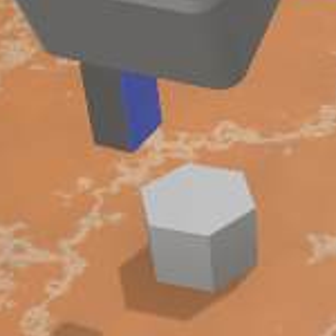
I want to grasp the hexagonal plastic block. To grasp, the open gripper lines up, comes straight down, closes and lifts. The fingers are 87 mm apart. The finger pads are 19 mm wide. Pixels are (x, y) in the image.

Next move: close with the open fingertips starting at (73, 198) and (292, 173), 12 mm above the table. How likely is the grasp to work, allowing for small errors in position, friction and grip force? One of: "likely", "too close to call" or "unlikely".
unlikely
